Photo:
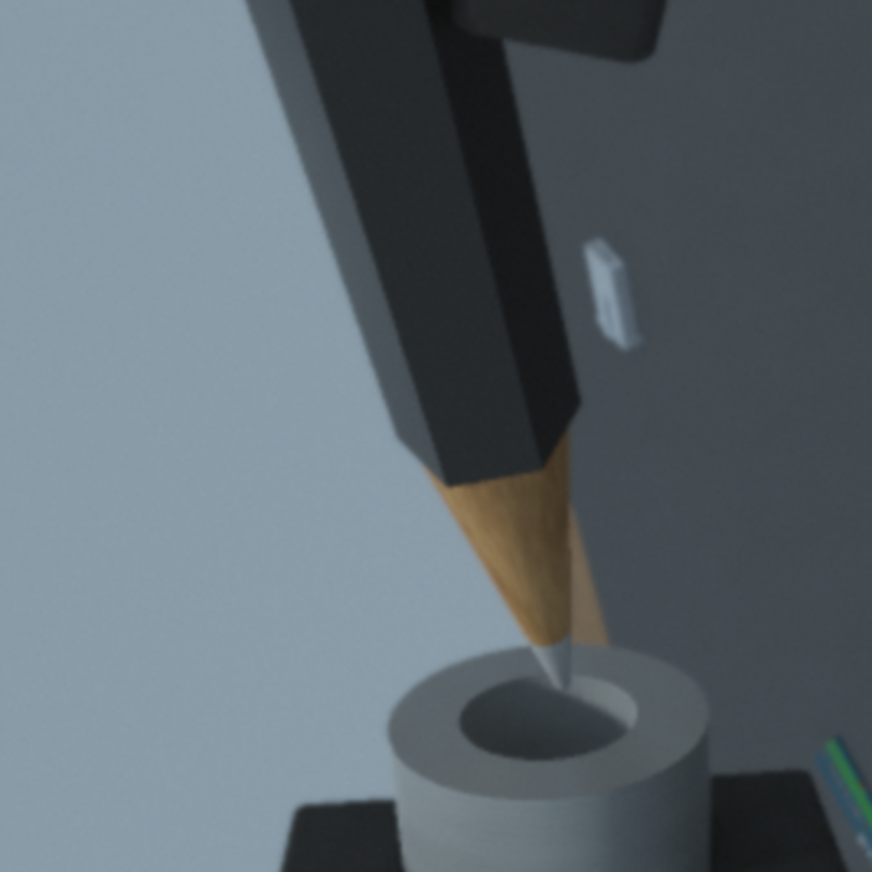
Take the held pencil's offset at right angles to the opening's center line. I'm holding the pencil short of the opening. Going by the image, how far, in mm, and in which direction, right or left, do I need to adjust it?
1.2 mm, left

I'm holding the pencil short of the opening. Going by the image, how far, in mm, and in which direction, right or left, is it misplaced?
1.2 mm, right

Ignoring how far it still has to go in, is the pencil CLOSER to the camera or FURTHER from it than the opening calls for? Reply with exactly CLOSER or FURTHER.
CLOSER

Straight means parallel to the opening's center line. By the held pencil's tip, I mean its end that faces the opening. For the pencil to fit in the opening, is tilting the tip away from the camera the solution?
No

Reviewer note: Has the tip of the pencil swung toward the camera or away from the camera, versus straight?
The tip has swung 24.3° away from the camera.

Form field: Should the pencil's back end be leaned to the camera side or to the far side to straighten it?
The back end should be leaned 24.3° to the far side.

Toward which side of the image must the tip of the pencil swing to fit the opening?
Left

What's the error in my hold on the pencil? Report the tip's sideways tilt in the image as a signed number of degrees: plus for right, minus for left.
7.7°

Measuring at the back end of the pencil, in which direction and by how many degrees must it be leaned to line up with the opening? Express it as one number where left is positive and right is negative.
-7.7°
